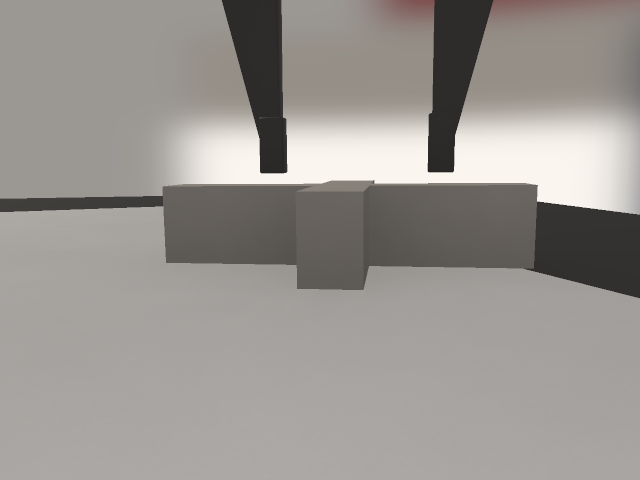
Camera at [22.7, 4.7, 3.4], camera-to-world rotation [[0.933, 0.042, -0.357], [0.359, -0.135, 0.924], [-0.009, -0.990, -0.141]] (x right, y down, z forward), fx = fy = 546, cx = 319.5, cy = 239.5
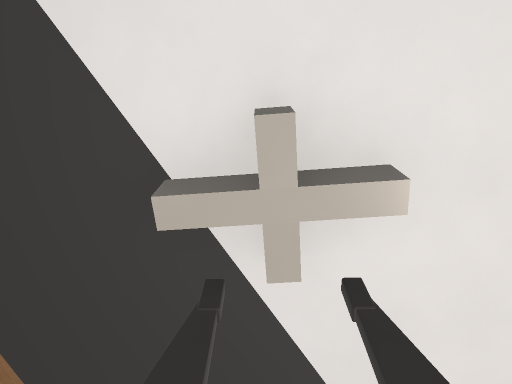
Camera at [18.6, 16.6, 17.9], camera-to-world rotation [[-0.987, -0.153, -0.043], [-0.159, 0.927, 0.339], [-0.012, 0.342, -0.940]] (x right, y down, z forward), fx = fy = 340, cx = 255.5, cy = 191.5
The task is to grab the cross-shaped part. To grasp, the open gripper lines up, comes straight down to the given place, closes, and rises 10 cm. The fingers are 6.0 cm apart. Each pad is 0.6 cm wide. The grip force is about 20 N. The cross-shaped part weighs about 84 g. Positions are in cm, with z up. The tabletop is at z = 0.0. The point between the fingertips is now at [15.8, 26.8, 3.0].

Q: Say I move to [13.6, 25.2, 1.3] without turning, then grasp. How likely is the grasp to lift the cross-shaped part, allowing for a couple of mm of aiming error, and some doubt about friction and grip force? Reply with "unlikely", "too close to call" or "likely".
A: unlikely

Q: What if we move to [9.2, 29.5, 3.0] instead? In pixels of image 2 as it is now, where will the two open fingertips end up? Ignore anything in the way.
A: [335, 342] and [445, 342]

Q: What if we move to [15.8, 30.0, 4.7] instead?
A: [213, 359] and [332, 358]

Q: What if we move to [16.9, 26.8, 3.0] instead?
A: [202, 282] and [318, 281]

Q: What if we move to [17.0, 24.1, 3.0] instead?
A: [207, 236] and [330, 234]

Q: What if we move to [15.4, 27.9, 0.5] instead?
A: [231, 276] and [332, 275]

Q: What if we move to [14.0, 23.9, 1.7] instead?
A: [267, 230] and [381, 228]

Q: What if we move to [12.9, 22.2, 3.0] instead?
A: [296, 213] and [423, 211]
